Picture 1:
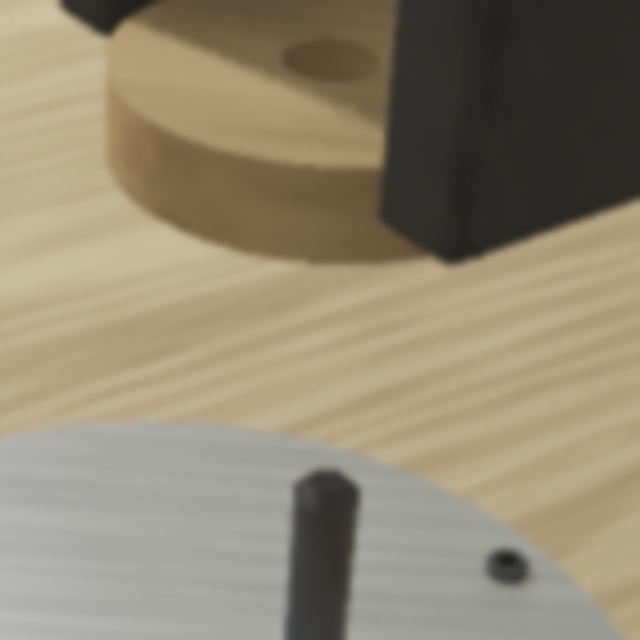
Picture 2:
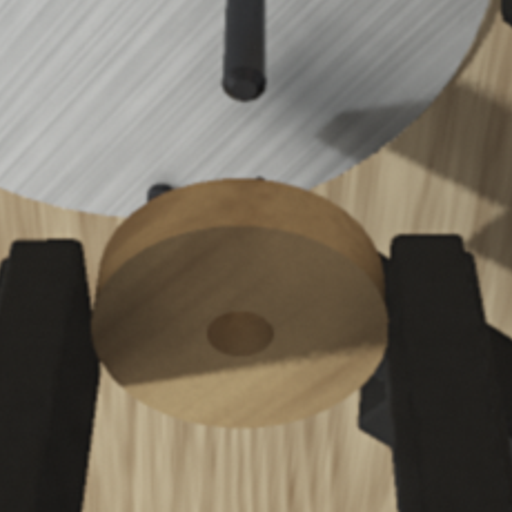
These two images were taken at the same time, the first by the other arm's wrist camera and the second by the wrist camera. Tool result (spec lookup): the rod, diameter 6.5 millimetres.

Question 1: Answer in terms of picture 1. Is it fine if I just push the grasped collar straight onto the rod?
No. Shift the grasped collar 2.3 mm to the right and 2.0 mm further from the camera. Then slide it straight on.
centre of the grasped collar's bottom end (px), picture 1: [325, 152]
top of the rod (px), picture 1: [327, 479]
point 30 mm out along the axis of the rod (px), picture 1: [350, 199]
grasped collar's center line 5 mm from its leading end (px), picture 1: [328, 96]
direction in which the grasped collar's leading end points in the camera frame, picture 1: [-0.05, 0.73, 0.68]
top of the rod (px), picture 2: [244, 90]
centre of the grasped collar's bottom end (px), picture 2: [241, 283]
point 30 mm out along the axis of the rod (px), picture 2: [240, 235]
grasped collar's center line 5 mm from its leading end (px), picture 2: [240, 314]
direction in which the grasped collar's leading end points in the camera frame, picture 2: [-0.01, -0.60, 0.80]
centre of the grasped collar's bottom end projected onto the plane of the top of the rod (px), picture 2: [244, 107]
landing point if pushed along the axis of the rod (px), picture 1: [301, 491]
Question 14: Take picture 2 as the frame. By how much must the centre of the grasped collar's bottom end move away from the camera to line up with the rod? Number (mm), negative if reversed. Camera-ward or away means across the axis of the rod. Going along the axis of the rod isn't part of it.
-3.1
